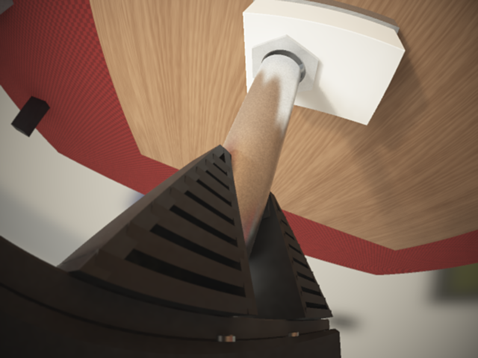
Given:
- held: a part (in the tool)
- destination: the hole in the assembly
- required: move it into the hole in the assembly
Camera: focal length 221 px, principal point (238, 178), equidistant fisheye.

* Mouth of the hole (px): (283, 68)
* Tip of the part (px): (280, 72)
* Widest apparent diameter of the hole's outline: 42 px
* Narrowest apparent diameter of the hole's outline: 32 px
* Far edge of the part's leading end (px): (275, 86)
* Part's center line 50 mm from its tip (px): (258, 132)
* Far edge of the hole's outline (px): (277, 83)
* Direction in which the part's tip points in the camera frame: [0.32, -0.86, 0.41]
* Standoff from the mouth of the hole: 4 mm
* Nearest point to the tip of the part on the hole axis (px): (282, 72)
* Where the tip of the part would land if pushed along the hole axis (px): (281, 68)

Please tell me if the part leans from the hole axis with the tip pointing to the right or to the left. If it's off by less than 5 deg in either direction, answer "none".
none
